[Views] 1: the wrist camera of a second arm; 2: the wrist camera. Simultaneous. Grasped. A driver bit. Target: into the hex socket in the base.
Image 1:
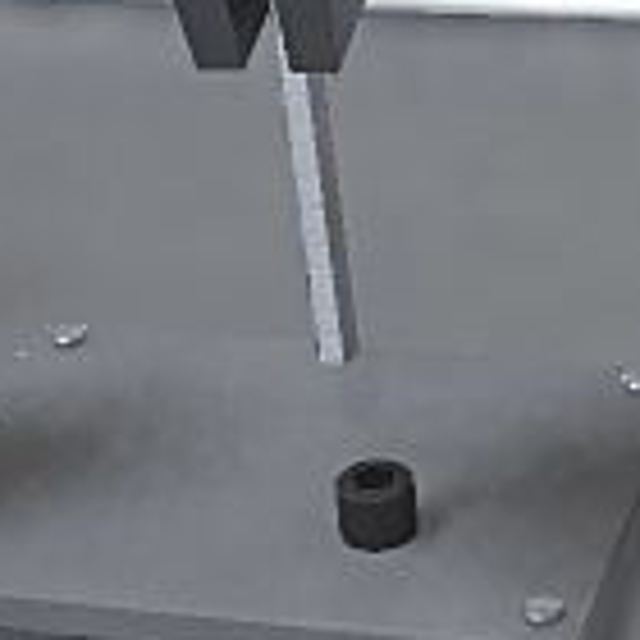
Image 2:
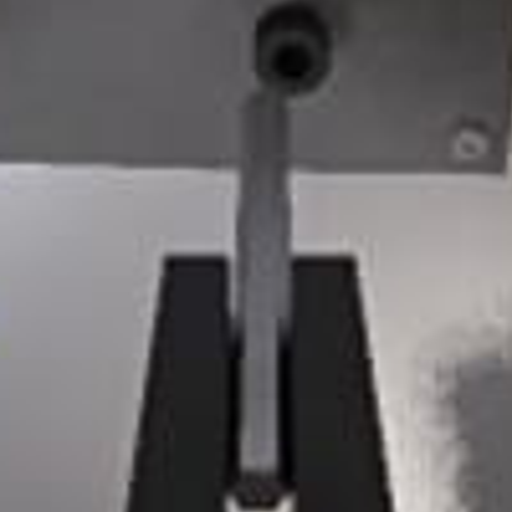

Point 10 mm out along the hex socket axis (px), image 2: (295, 101)
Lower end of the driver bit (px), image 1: (338, 355)
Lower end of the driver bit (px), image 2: (265, 104)
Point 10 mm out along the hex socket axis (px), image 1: (366, 402)
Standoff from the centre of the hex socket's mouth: 14.7 mm
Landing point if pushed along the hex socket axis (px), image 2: (263, 47)
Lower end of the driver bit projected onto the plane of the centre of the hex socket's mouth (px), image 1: (350, 467)
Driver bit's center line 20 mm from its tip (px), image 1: (317, 194)
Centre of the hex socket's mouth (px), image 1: (374, 478)
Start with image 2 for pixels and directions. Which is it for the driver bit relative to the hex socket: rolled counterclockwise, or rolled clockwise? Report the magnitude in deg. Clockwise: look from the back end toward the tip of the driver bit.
Unclear from this view: somewhere between 24 degrees clockwise and 7 degrees counterclockwise. A closer look or another angle would help.
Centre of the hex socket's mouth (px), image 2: (292, 62)
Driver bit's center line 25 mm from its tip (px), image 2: (263, 228)
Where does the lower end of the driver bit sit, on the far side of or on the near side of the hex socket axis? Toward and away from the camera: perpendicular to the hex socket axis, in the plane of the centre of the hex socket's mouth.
Near side
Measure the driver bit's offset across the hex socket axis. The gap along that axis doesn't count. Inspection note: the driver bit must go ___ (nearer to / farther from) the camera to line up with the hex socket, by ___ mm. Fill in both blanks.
Farther from, 2.1 mm
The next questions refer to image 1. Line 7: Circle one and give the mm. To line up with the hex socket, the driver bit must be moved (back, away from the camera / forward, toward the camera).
Forward, toward the camera, 2.9 mm
